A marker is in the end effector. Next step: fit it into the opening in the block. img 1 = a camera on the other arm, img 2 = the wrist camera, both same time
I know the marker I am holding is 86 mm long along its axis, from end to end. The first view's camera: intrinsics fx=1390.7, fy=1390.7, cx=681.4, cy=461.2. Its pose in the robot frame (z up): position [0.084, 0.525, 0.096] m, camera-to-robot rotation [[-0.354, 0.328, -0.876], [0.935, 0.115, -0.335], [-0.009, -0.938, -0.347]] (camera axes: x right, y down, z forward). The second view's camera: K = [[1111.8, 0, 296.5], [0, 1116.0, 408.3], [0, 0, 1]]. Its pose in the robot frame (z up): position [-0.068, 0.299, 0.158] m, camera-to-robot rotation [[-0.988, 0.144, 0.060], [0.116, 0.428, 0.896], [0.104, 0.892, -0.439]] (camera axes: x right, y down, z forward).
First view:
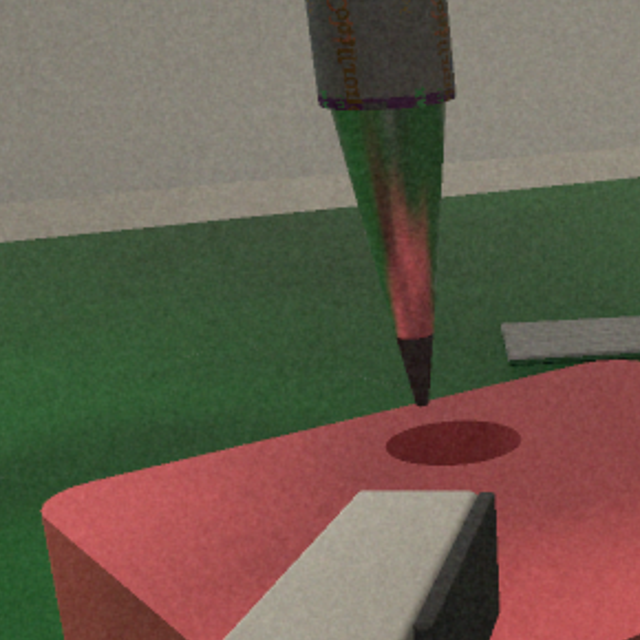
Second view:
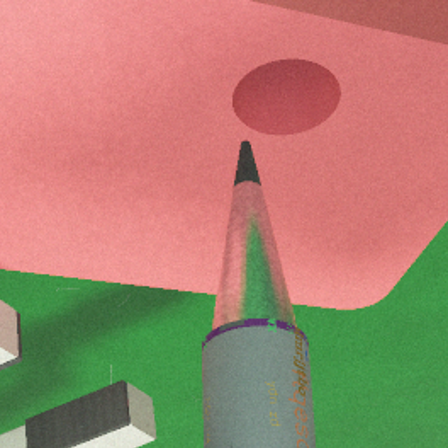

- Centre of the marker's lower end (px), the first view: [422, 404]
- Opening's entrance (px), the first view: [454, 442]
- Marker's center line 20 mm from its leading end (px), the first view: [404, 244]
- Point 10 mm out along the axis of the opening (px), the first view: [448, 367]
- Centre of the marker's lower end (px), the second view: [245, 143]
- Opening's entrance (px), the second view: [286, 98]
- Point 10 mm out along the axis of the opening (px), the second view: [293, 148]
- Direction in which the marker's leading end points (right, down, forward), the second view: [-0.06, -0.89, 0.45]
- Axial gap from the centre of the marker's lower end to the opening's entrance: 7 mm
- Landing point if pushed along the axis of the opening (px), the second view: [241, 107]
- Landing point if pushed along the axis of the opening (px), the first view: [426, 460]

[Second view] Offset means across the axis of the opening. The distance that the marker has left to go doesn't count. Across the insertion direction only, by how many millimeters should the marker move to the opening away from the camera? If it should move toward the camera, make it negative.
-1 mm

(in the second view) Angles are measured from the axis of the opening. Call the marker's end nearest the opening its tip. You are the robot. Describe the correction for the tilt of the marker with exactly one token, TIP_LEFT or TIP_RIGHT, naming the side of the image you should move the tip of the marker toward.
TIP_LEFT

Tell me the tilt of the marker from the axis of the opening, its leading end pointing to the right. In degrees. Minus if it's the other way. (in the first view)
2

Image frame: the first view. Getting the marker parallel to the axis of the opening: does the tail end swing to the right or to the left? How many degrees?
2° right
